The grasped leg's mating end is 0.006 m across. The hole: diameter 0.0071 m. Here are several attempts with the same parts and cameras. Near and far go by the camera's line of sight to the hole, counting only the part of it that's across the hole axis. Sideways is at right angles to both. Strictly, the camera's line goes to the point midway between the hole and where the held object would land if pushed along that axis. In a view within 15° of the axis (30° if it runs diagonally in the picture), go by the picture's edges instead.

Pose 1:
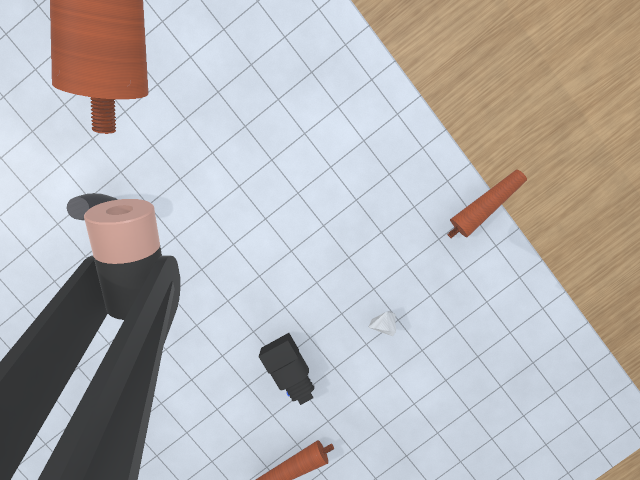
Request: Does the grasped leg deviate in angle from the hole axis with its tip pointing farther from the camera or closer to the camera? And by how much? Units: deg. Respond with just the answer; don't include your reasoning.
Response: 6 deg farther
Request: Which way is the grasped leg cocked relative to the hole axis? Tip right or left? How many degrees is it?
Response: 8 deg left
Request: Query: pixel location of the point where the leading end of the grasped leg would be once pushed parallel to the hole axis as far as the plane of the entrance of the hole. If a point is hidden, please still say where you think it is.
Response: (118, 202)
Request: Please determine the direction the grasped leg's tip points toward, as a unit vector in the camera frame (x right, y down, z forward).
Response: [-0.18, 0.87, 0.45]

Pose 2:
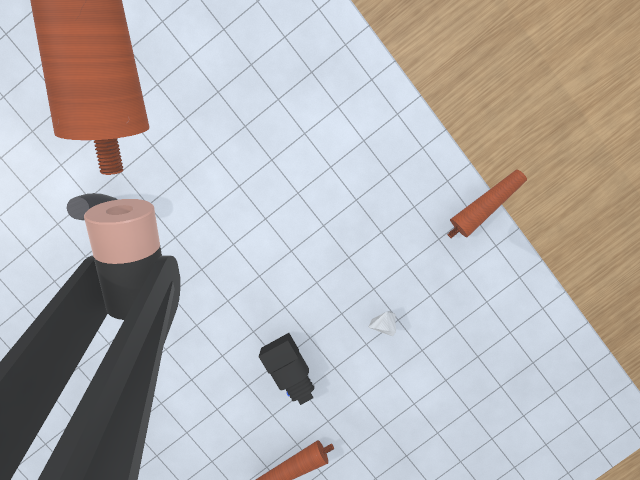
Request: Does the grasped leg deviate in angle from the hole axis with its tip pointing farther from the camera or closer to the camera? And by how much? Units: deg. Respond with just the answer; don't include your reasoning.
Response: 0 deg
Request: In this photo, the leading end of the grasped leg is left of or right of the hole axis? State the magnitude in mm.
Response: 0.0 mm
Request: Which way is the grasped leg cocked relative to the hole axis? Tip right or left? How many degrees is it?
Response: 0 deg
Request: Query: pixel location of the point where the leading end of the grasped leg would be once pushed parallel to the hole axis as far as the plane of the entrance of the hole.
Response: (119, 209)
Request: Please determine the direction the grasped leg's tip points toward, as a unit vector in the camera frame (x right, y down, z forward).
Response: [-0.01, 0.90, 0.43]

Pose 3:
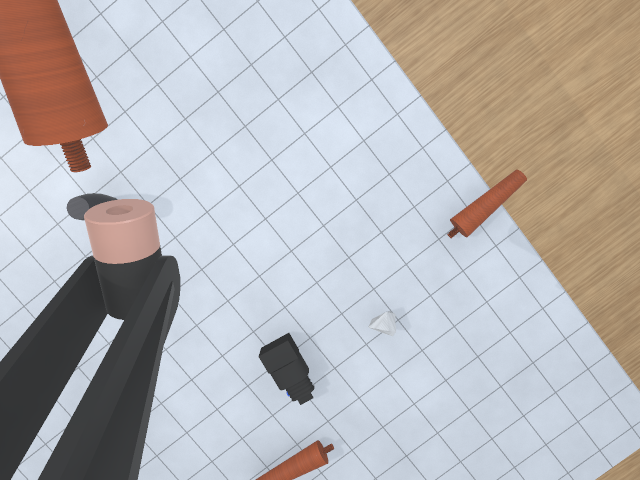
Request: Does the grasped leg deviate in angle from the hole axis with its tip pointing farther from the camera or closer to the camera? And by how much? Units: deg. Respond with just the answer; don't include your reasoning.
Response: 1 deg farther
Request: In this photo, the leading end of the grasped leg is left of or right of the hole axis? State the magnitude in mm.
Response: 7.6 mm left
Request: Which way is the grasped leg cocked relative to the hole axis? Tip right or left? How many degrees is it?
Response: 7 deg right
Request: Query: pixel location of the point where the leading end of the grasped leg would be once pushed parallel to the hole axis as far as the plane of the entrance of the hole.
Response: (86, 191)
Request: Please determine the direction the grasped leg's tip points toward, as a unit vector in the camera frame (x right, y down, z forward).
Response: [0.09, 0.86, 0.50]

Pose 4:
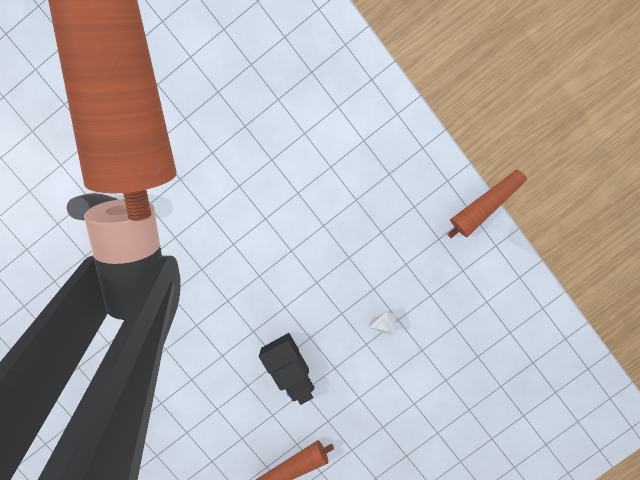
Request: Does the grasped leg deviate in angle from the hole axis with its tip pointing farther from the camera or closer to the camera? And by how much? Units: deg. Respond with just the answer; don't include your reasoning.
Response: 1 deg farther
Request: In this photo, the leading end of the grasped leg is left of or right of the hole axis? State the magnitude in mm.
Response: 4.8 mm right
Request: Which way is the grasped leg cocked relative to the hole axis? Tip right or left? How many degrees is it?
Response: 2 deg right
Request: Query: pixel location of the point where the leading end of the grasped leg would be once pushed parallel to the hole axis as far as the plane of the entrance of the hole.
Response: (140, 217)
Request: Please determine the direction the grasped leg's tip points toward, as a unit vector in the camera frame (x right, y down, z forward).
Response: [0.01, 0.89, 0.46]

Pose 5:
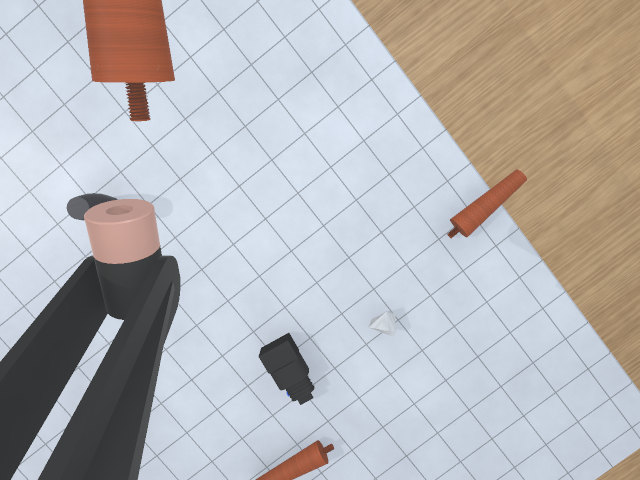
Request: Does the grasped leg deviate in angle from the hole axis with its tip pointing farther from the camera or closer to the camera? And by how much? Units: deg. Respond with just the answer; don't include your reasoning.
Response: 3 deg closer
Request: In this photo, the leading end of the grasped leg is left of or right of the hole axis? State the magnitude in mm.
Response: 9.7 mm right
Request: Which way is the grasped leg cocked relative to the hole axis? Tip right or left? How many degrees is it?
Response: 1 deg left
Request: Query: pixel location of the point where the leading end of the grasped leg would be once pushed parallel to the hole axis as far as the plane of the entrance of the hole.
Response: (151, 187)
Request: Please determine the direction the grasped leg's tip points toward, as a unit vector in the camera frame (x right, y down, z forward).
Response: [-0.01, 0.92, 0.38]

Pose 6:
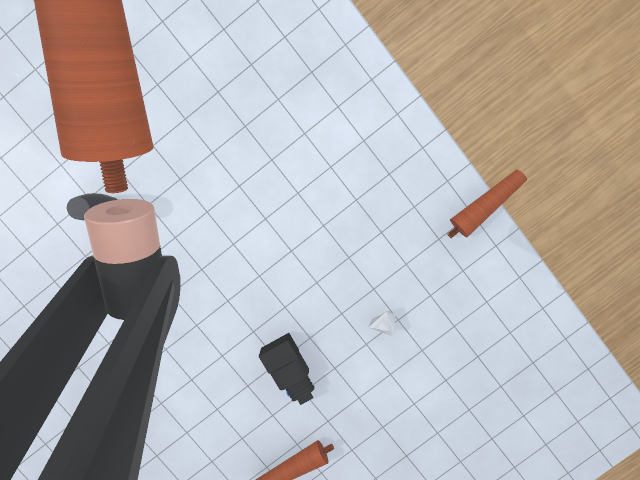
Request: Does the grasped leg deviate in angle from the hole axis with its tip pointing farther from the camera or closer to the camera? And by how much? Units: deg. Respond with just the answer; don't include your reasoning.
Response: 0 deg
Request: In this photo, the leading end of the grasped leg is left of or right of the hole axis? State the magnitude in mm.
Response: 0.3 mm right
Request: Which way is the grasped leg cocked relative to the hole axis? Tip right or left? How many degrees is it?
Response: 0 deg
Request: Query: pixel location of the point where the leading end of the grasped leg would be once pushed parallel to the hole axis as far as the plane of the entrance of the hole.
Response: (120, 209)
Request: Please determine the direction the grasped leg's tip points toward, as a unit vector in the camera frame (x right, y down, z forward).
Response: [-0.02, 0.90, 0.43]

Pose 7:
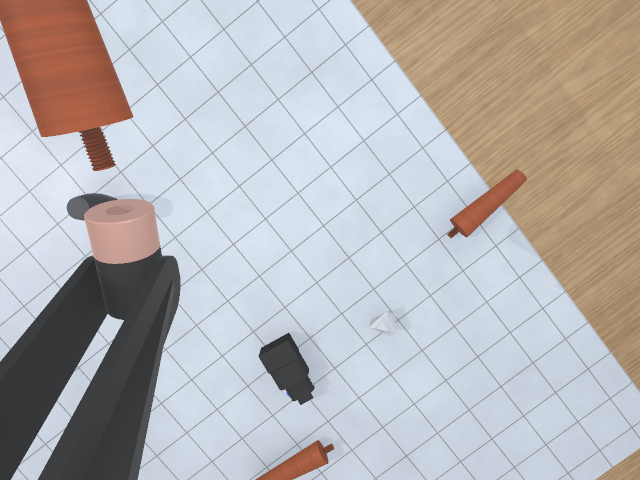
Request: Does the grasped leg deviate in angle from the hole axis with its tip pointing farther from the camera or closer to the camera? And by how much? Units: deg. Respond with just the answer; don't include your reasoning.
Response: 7 deg closer
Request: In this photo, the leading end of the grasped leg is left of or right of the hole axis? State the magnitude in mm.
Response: 1.6 mm left
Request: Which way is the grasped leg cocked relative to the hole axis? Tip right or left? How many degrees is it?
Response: 8 deg right
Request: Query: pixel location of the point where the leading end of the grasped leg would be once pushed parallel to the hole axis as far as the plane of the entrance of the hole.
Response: (113, 210)
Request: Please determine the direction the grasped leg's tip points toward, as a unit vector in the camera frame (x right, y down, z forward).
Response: [0.17, 0.90, 0.39]

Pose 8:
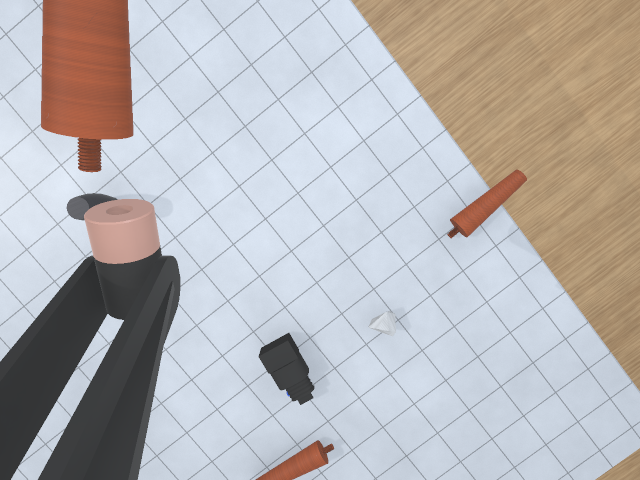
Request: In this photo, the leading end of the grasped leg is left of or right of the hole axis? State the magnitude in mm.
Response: 5.3 mm left
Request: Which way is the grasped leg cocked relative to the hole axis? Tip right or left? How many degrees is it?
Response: 10 deg left
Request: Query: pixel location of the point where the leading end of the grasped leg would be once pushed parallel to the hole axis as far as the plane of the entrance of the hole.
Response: (97, 202)
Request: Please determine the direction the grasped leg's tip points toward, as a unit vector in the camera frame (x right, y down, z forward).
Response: [-0.17, 0.92, 0.36]
